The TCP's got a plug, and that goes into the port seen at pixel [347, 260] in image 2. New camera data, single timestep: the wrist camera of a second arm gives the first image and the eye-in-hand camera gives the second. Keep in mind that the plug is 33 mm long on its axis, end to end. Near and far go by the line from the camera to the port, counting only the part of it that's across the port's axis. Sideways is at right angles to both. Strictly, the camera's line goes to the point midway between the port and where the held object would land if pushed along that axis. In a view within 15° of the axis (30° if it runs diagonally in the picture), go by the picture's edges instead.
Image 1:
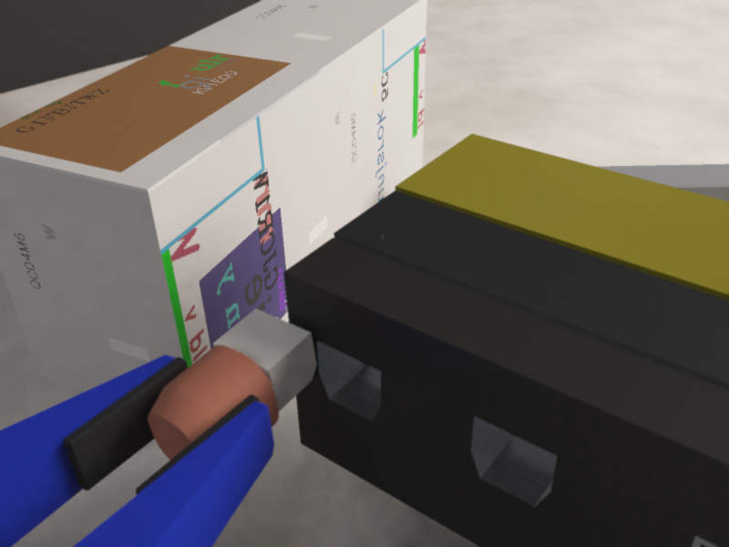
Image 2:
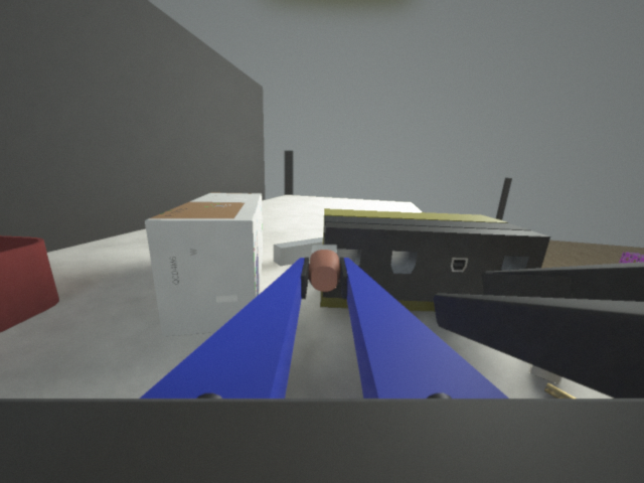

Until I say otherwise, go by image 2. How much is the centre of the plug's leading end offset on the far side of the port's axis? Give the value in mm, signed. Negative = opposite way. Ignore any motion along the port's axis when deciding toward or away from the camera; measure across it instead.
-5.9

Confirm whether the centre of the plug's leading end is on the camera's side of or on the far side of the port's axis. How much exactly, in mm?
camera's side, 5.9 mm

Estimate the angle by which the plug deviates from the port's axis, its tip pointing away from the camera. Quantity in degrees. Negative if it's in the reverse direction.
-4

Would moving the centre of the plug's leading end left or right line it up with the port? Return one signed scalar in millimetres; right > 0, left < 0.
15.1

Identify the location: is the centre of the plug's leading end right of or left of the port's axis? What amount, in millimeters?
left, 15.1 mm
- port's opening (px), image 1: [349, 383]
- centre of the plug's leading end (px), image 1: [288, 345]
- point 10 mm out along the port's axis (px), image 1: [319, 411]
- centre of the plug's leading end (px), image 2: [324, 255]
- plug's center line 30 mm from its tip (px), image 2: [324, 276]
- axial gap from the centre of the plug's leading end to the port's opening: 0.7 mm
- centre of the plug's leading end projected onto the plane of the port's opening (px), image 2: [324, 255]
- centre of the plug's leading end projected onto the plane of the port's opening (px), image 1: [290, 344]

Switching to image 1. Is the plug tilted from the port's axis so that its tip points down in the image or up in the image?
up

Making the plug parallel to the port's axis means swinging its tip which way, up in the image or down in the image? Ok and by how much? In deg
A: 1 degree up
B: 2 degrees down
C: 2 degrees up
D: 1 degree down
B
